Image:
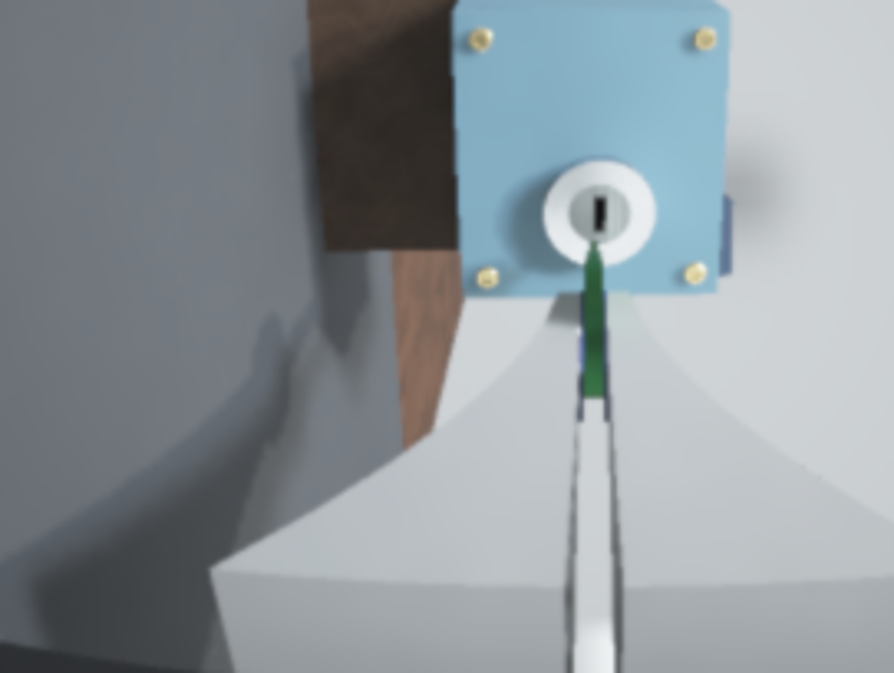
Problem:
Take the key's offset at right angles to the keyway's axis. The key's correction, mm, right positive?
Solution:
2 mm
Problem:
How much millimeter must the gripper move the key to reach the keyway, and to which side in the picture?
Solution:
2 mm to the right
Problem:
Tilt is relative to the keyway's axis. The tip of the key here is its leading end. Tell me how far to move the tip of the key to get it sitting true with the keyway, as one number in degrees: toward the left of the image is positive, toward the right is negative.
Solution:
3.0°
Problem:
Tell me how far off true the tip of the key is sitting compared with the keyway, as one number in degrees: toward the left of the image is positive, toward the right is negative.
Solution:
-3.0°
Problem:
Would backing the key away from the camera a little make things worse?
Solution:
Yes
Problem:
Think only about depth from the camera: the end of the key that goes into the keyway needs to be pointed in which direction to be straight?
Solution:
Toward the camera
